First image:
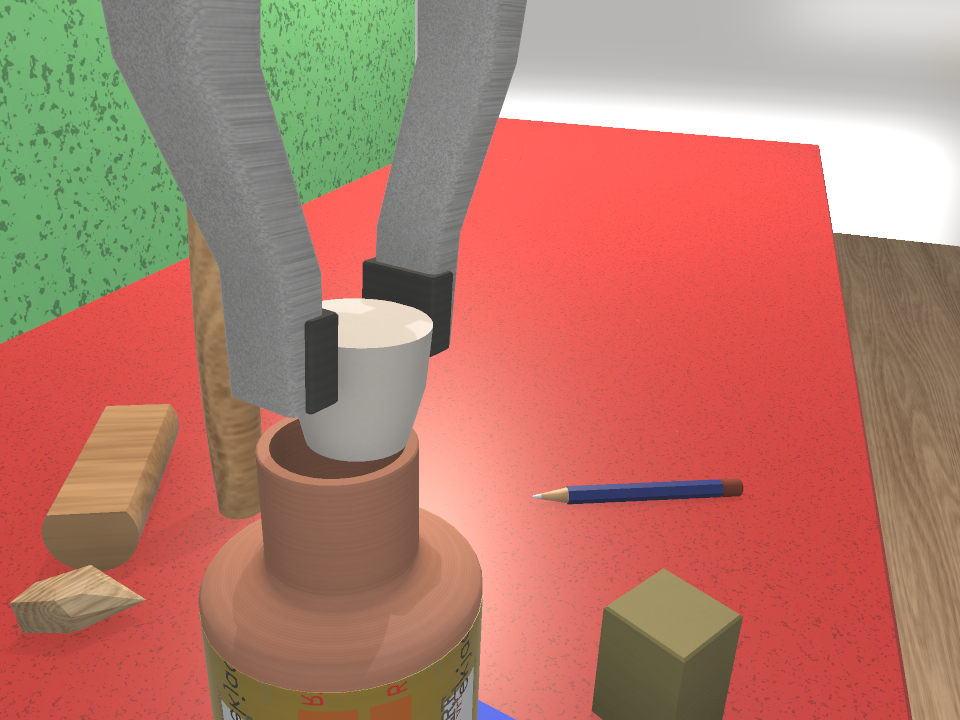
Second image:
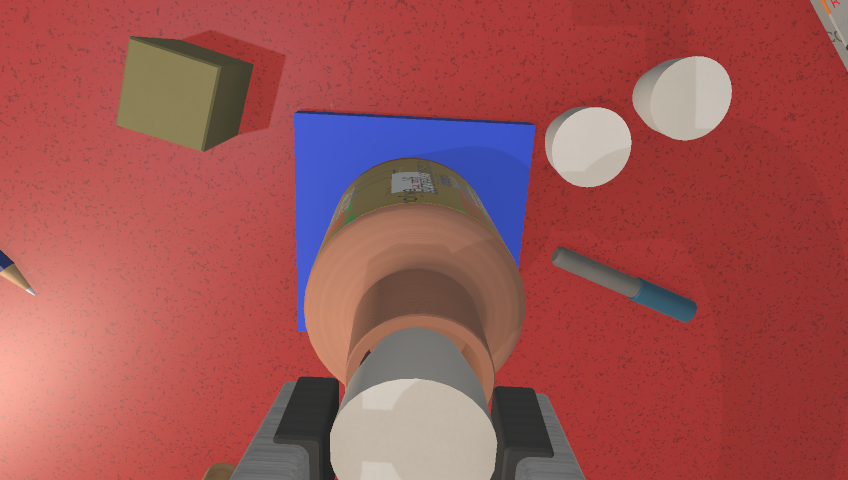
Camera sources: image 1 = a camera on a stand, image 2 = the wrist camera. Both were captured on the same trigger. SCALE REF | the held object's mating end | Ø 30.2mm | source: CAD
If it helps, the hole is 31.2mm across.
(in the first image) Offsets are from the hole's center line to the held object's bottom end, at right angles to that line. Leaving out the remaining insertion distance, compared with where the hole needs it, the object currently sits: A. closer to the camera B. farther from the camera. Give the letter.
A
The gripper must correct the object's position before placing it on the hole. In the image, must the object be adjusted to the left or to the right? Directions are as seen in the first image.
To the left
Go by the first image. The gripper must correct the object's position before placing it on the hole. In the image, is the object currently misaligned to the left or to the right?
To the right
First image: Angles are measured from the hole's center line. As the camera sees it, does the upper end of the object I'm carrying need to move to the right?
No
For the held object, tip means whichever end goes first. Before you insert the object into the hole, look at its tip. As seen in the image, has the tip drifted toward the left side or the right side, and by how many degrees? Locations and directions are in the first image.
The left side, 2 degrees
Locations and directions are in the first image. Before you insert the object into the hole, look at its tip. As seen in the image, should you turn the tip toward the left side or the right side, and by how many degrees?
The right side, 2 degrees
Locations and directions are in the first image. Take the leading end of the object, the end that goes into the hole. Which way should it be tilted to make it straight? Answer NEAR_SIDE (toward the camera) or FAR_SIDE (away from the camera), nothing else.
FAR_SIDE
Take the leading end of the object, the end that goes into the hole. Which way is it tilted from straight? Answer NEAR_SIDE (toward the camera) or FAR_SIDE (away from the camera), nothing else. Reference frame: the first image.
NEAR_SIDE
